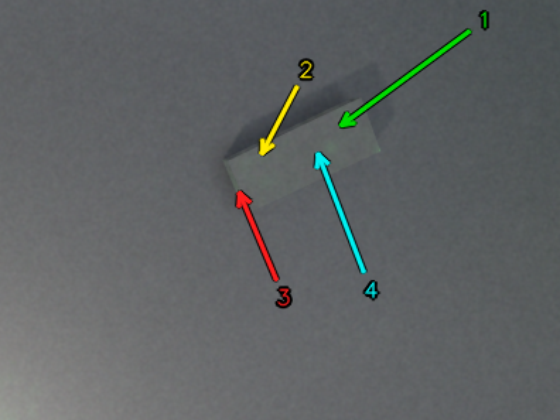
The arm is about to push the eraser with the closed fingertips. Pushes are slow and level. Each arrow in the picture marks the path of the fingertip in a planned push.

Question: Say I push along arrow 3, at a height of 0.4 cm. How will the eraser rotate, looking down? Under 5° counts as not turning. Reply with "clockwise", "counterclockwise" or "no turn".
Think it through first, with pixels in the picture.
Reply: The push goes from (276, 279) to (239, 193).
In the picture, it goes mostly up.
The center of mass is at (299, 155).
The push's line passes left of the center of mass.
Pushing up, left of the center of mass, turns it clockwise.
Answer: clockwise
